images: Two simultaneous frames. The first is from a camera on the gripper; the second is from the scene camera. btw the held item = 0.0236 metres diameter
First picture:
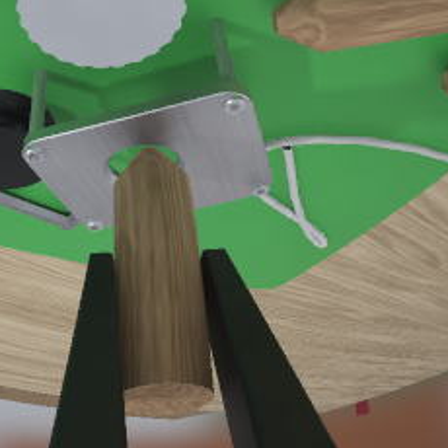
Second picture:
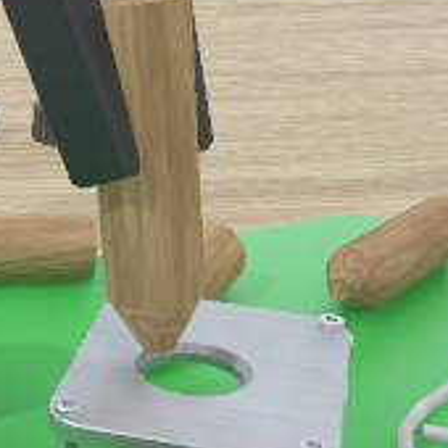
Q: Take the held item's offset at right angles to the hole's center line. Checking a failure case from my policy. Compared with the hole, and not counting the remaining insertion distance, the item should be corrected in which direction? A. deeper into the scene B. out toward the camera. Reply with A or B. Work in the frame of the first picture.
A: A

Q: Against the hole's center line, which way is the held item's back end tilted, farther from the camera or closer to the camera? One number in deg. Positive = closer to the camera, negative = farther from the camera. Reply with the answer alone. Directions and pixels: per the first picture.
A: 9.4

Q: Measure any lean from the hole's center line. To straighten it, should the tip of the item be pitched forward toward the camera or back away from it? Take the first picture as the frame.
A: The tip should be pitched forward toward the camera.
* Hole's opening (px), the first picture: [144, 169]
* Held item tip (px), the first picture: [149, 155]
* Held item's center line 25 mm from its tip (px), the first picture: [154, 215]
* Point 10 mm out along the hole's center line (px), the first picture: [145, 194]
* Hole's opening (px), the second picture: [193, 368]
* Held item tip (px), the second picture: [159, 347]
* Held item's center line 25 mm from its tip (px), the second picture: [152, 248]
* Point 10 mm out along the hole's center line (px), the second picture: [198, 329]
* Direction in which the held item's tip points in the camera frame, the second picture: [0.11, 0.93, 0.35]
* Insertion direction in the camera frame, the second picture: [-0.03, 0.90, 0.44]
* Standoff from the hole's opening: 1.7 mm
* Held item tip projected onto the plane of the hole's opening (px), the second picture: [158, 353]
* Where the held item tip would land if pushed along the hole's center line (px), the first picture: [149, 151]
